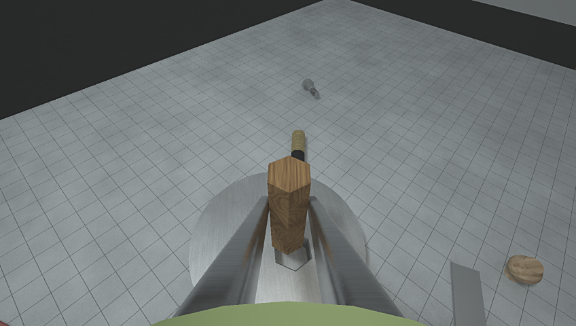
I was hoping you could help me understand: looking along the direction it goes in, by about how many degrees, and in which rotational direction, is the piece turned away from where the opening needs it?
7° clockwise

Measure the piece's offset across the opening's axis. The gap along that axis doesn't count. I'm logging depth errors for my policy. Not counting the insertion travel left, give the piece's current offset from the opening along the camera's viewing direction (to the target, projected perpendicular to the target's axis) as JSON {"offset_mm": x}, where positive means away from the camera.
{"offset_mm": 3}

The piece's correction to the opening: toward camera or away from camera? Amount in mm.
Toward camera, 3 mm.

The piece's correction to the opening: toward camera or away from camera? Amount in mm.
Toward camera, 3 mm.

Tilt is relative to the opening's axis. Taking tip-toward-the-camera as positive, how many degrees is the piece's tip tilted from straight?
2 degrees

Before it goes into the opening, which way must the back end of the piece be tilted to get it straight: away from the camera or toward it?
The back end must be tilted 2° toward the camera.

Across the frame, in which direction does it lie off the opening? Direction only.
left

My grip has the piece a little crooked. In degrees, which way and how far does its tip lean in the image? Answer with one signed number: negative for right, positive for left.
-2°
